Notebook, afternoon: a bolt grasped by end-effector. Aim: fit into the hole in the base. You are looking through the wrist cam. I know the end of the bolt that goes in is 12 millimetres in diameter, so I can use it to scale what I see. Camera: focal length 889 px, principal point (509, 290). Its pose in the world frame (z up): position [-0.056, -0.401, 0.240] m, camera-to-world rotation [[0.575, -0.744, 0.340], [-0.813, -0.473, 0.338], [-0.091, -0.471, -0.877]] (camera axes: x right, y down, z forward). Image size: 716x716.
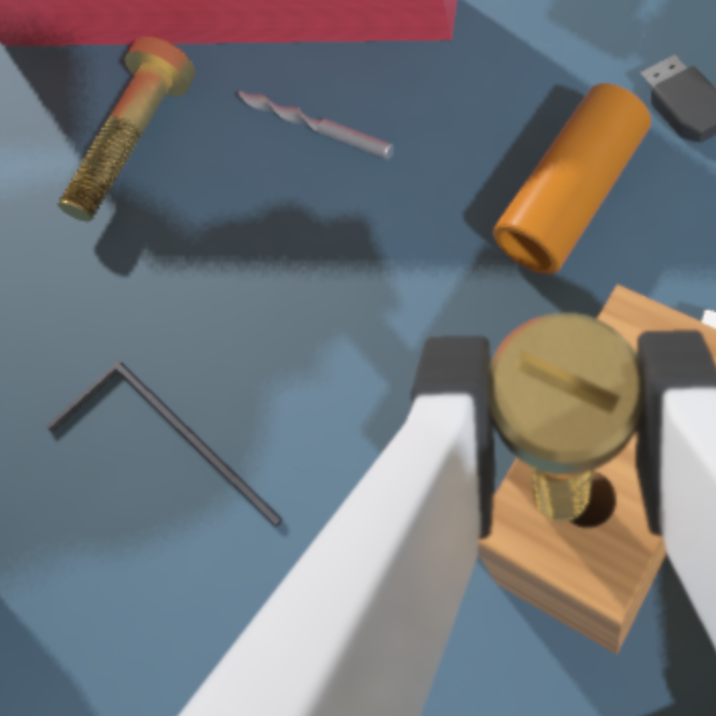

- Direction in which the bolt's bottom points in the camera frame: [0.04, 0.44, 0.90]

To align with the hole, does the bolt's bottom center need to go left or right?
Right
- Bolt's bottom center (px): (560, 494)

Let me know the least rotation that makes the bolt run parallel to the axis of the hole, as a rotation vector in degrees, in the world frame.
[-4, 0, 0]
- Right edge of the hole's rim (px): (616, 496)
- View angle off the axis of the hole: 15°
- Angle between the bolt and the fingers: 46°

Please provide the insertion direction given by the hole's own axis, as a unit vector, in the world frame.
[0.00, 0.00, -1.00]
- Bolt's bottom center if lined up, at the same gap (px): (587, 497)
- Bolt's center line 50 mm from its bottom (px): (564, 420)
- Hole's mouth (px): (587, 498)
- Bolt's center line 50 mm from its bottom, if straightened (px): (548, 410)

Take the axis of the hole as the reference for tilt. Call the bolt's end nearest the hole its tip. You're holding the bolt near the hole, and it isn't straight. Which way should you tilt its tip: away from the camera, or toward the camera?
toward
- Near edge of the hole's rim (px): (590, 528)
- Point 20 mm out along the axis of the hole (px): (585, 470)

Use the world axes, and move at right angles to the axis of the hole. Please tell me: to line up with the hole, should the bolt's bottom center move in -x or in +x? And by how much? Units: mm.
+x, 2.6 mm
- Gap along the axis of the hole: 1.4 mm
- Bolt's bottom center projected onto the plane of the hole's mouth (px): (560, 495)

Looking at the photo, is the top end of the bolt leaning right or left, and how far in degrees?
Right, 3°

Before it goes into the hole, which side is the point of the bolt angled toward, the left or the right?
It's angled toward the left.

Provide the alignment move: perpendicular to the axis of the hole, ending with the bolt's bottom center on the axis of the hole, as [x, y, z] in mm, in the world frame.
[2.6, -5.0, 0.0]
